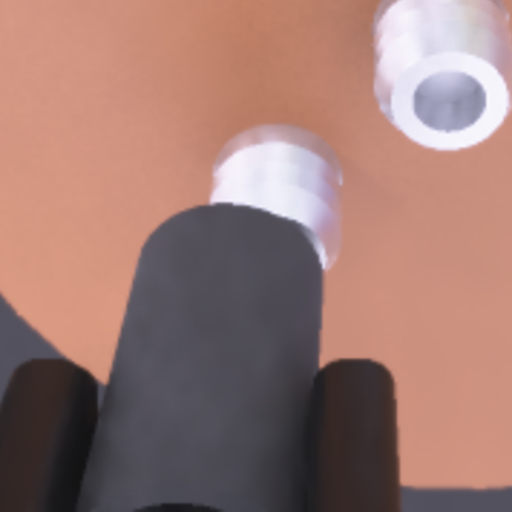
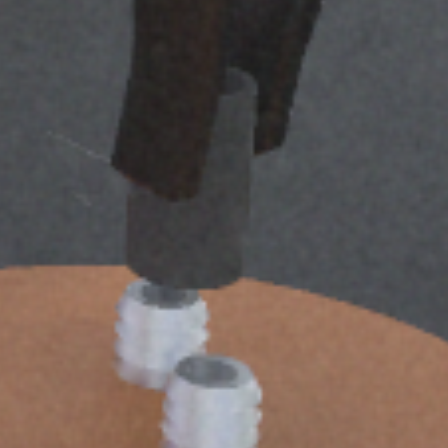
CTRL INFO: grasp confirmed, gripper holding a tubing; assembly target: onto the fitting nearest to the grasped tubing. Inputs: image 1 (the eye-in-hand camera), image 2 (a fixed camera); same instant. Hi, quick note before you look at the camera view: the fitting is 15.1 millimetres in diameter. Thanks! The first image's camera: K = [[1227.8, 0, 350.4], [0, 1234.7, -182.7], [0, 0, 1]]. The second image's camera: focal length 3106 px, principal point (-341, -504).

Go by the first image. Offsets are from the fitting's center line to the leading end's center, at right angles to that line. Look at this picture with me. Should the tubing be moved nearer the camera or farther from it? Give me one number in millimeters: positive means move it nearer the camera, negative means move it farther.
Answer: -0.9 mm
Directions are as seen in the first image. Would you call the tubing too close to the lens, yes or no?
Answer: Yes
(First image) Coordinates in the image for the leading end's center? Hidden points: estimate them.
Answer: (230, 275)
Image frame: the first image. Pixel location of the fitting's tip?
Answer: (271, 258)
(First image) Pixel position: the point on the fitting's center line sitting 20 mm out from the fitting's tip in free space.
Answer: (258, 416)
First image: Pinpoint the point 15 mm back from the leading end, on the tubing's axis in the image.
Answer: (212, 395)
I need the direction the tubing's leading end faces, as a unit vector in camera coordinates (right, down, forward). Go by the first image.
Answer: [0.02, -0.40, 0.92]
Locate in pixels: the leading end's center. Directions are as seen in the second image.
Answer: (184, 265)
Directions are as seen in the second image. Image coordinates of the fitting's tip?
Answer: (163, 293)
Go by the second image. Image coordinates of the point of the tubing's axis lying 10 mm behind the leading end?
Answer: (187, 207)
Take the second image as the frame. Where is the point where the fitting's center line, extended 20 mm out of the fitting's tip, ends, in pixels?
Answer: (169, 177)
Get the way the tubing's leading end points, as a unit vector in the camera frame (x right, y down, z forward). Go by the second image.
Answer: [-0.03, 0.99, 0.17]
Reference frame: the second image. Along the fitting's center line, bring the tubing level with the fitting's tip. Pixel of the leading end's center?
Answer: (183, 287)
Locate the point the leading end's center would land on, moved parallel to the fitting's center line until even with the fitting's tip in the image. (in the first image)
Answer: (234, 249)
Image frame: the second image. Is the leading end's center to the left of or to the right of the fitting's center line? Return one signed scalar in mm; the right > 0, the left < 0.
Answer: 3.1
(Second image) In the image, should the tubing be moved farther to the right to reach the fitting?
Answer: No
